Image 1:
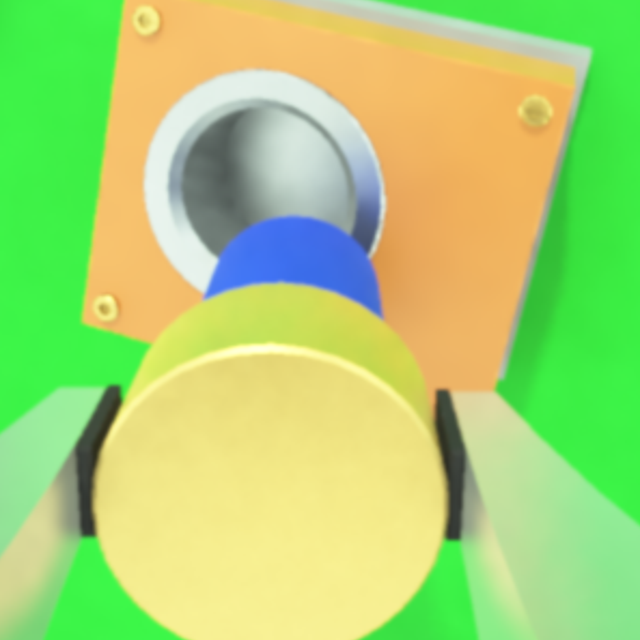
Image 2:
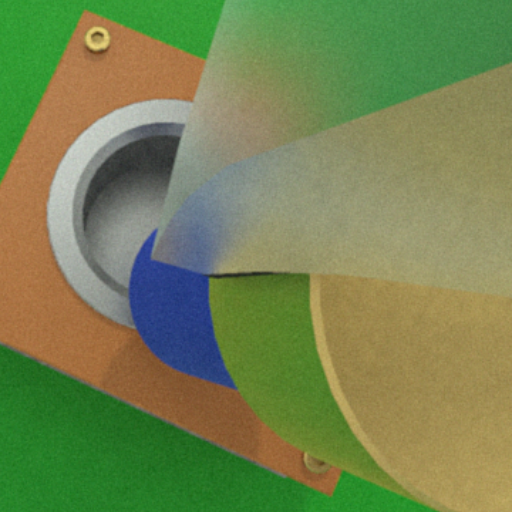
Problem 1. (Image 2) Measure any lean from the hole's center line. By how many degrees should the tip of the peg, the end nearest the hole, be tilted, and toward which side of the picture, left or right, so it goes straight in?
13.5° to the right
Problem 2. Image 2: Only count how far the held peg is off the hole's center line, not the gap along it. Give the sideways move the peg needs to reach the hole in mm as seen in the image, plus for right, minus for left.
-6.4 mm
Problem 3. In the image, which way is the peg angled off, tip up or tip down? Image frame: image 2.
Tip up
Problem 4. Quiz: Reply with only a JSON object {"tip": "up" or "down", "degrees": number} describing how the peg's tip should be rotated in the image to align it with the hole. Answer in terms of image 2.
{"tip": "down", "degrees": 4.5}
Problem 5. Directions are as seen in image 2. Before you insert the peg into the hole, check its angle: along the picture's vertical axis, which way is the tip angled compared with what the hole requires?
Up
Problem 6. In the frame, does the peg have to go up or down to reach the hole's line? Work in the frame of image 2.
It has to go up in the frame.
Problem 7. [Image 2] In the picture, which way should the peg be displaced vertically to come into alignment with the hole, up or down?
Up
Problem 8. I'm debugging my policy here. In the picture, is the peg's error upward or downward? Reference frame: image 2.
Downward
